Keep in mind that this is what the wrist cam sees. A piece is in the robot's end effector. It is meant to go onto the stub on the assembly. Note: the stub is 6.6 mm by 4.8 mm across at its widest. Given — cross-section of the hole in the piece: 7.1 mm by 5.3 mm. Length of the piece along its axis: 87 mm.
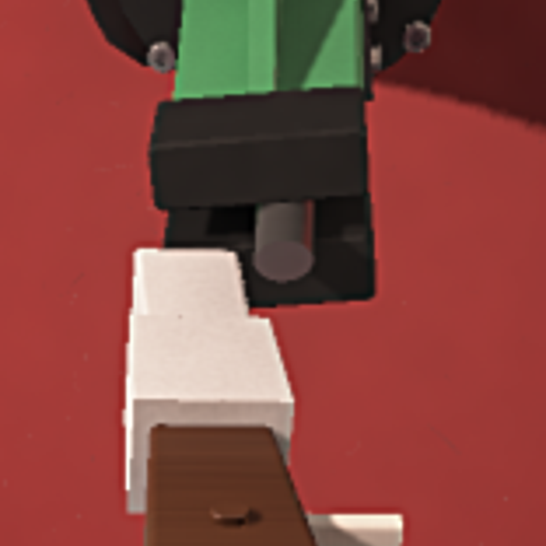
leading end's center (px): (184, 287)
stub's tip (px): (283, 261)
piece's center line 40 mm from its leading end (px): (214, 488)
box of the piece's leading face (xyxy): [131, 247, 237, 326]
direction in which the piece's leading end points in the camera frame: [-0.09, -0.57, 0.82]
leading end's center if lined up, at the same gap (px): (282, 285)
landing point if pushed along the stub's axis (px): (187, 263)
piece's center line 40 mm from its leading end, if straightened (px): (160, 460)
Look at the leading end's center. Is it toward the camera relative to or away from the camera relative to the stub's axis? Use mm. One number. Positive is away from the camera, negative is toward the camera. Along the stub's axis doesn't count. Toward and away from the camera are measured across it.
1.3
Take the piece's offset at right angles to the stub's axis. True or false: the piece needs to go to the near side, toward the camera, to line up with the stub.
True
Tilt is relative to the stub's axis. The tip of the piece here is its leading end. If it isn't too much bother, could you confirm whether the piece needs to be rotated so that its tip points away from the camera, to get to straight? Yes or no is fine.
Yes
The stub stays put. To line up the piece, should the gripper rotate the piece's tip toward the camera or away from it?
Rotate the tip 4° away from the camera.
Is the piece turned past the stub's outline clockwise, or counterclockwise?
clockwise
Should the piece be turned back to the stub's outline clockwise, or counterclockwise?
counterclockwise
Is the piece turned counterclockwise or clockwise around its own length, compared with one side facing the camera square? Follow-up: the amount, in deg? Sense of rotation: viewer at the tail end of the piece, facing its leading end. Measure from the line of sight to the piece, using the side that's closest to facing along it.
clockwise, 11°
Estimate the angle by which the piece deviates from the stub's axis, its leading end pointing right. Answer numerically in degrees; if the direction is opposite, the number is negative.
-7
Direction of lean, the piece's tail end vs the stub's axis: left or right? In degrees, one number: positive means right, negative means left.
7
